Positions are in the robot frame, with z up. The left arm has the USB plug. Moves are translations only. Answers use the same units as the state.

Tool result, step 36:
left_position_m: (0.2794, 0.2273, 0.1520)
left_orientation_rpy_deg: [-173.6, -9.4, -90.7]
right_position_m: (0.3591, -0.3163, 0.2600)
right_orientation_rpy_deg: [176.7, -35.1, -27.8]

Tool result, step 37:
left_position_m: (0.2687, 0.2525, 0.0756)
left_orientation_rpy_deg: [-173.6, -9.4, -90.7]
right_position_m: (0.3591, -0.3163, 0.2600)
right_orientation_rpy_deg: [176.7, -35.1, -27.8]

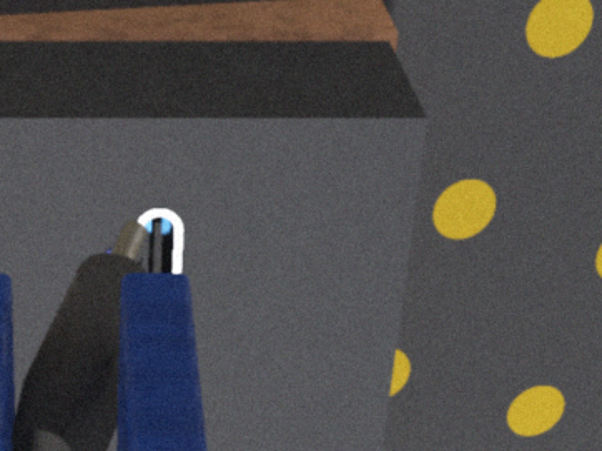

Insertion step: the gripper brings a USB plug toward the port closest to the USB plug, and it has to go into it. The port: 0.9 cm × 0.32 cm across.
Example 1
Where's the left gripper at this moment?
(0.2687, 0.2525, 0.0756)

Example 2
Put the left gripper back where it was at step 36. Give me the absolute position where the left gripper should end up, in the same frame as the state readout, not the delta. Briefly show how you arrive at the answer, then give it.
Now at (0.2687, 0.2525, 0.0756)
Move by (0.0107, -0.0252, 0.0764)
x: 0.2687 + 0.0107 = 0.2794
y: 0.2525 - 0.0252 = 0.2273
z: 0.0756 + 0.0764 = 0.1520
Answer: (0.2794, 0.2273, 0.1520)

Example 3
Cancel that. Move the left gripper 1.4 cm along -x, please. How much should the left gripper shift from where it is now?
(-0.0140, 0.0000, 0.0000)
